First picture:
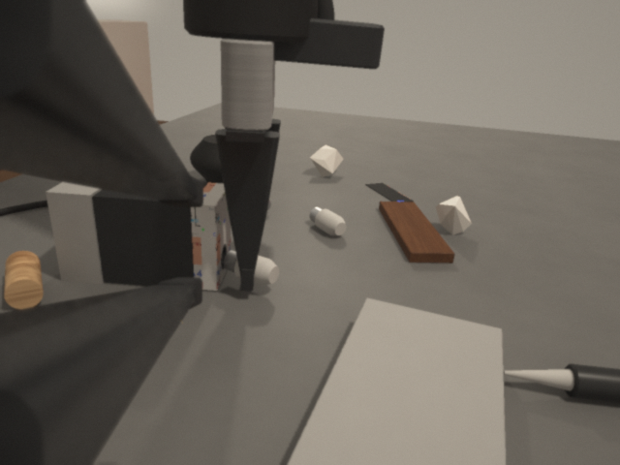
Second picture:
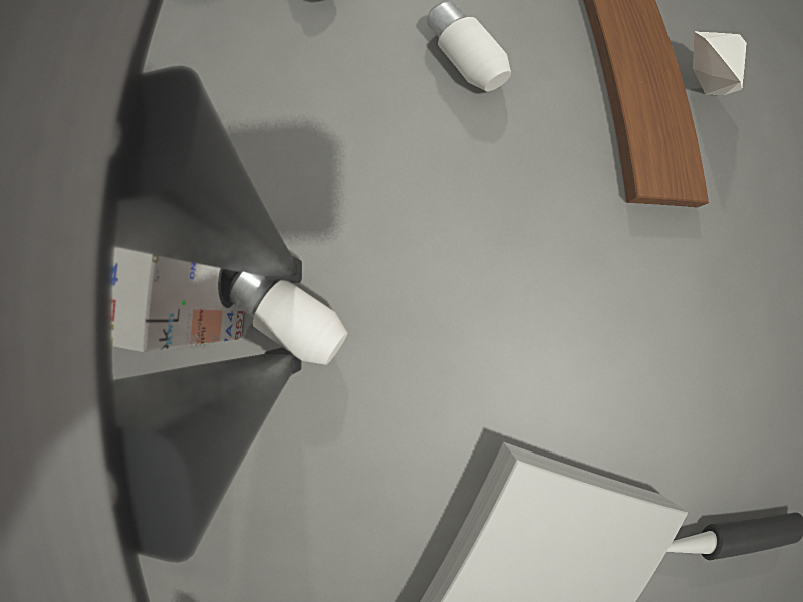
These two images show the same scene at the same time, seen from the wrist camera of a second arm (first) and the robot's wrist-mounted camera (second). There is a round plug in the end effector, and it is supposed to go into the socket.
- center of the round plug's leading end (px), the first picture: (227, 259)
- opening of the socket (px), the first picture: (224, 256)
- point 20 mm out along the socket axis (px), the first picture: (251, 258)
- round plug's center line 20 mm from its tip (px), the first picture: (249, 266)
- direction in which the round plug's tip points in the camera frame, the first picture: [-0.86, -0.24, 0.45]
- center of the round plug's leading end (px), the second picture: (238, 280)
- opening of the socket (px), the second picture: (230, 280)
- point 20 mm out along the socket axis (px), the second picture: (285, 285)
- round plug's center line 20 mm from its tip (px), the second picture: (285, 313)
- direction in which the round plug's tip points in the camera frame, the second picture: [-0.84, -0.54, 0.05]
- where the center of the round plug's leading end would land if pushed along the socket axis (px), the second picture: (232, 280)
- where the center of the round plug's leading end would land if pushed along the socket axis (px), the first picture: (224, 259)

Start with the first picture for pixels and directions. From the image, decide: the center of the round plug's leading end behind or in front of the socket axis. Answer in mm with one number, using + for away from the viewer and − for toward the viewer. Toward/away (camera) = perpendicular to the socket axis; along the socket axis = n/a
1.0

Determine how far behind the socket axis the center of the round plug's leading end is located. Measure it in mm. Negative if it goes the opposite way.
1.0

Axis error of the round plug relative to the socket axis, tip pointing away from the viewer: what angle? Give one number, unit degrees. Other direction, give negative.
25

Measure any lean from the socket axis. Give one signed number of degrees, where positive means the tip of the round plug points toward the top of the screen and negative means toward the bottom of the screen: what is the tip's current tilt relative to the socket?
11

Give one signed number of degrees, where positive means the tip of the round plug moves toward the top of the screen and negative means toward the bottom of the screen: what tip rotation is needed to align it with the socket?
-11
